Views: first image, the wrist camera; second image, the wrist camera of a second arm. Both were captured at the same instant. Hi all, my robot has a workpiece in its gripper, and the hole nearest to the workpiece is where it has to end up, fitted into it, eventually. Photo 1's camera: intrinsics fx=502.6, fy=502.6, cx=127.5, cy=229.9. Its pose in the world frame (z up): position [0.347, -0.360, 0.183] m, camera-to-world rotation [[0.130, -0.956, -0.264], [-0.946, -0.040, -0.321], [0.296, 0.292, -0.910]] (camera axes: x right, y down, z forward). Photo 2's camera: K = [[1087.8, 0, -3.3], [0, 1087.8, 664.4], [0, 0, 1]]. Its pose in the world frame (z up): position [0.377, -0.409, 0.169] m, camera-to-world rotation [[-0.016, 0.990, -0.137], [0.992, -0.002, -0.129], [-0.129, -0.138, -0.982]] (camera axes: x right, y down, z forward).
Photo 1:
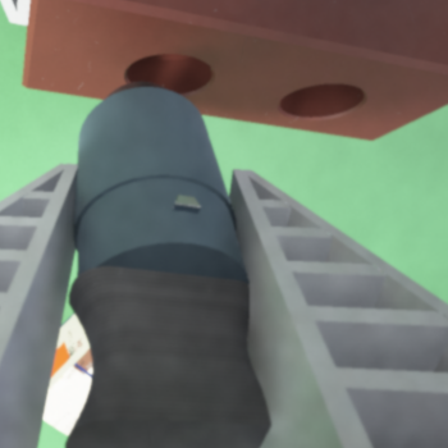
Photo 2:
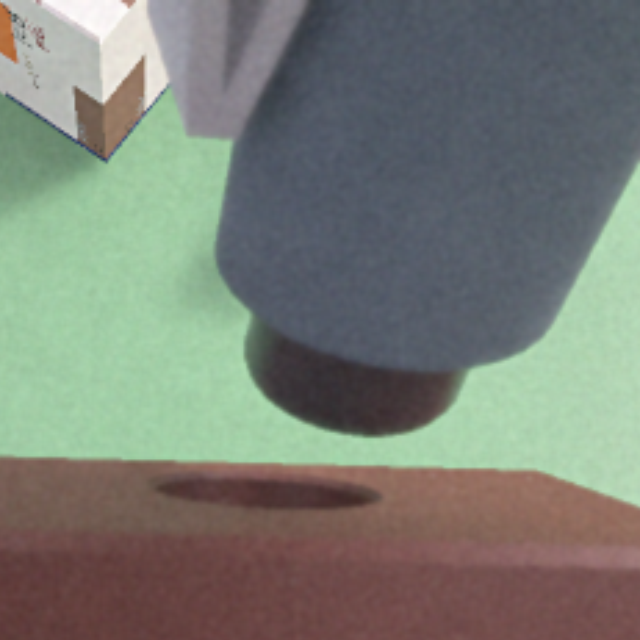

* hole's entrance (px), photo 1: [169, 78]
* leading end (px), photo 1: [139, 117]
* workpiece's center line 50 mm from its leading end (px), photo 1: [168, 338]
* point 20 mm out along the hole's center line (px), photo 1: [166, 172]
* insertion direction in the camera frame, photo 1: [0.04, -0.98, 0.19]
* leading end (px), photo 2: [348, 370]
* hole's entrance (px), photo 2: [261, 488]
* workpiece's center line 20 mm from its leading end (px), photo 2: [438, 105]
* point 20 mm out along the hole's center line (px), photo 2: [288, 217]
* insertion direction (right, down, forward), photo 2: [-0.02, 0.95, 0.32]
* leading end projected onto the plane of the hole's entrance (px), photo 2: [334, 489]
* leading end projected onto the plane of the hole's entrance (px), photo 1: [141, 74]

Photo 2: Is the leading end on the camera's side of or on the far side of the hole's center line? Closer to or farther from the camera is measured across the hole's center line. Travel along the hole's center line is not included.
far side

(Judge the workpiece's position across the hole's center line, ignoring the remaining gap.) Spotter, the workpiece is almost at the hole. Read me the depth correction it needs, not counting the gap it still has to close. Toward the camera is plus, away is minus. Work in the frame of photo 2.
+1.7 mm

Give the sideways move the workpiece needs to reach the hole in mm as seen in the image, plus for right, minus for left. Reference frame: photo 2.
-5.6 mm

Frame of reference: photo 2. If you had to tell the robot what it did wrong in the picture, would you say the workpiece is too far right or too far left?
I'd say it's too far right.

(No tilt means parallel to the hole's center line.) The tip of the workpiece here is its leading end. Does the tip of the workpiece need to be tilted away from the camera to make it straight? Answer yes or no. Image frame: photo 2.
no

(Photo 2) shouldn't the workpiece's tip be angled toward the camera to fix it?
yes

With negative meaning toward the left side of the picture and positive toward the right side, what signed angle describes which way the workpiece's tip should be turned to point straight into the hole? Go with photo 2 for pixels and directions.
+9°

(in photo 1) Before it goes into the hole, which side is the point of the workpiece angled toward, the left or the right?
It's angled toward the left.
